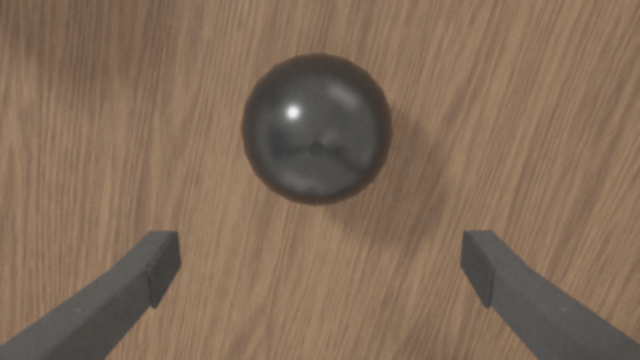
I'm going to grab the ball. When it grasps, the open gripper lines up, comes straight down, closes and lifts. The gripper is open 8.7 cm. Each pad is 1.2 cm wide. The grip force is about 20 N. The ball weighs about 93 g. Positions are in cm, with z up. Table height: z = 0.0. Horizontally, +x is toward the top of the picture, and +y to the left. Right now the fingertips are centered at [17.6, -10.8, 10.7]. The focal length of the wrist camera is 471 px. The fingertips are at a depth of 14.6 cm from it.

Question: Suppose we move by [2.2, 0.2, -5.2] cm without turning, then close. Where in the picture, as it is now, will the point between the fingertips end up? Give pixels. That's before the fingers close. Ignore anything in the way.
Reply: [316, 140]

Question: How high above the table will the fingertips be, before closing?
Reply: 5.5 cm

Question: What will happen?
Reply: It slips out of the fingers as they lift.

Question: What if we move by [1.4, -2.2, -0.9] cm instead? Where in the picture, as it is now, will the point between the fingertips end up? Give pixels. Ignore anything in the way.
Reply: [389, 195]

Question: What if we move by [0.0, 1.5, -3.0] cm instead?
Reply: [280, 211]

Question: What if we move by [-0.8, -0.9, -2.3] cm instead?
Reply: [346, 241]

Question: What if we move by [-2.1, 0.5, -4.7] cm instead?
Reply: [308, 243]

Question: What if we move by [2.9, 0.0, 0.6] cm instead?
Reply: [321, 163]

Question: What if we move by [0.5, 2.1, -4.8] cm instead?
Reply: [268, 183]

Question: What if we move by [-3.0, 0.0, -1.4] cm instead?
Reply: [320, 306]

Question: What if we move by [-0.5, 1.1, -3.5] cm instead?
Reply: [290, 219]
